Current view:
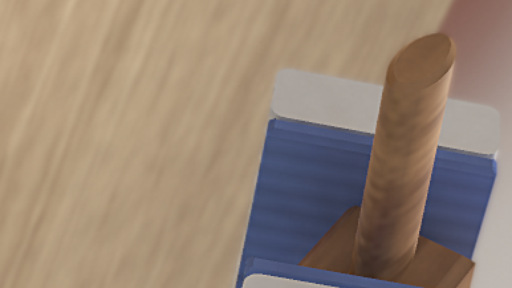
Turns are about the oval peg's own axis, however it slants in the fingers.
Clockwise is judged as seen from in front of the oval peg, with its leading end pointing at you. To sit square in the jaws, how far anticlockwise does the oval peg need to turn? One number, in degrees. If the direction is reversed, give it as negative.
25
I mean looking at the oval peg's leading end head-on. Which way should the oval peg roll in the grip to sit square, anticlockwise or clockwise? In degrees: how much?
Anticlockwise, 25°
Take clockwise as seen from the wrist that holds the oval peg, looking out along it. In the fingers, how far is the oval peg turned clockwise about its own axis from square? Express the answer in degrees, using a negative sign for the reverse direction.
-25
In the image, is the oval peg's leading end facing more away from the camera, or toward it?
Toward
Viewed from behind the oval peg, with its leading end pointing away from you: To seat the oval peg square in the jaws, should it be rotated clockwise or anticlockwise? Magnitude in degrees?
Clockwise, 25°
